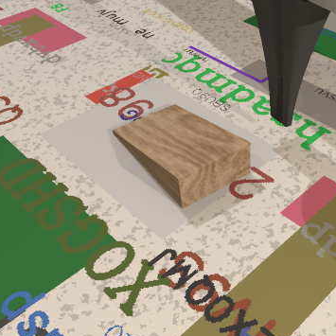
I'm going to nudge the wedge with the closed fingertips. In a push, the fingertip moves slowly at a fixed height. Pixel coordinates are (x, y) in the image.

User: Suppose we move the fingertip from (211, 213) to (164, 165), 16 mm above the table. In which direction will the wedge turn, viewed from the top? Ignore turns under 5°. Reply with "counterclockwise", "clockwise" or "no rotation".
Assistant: clockwise
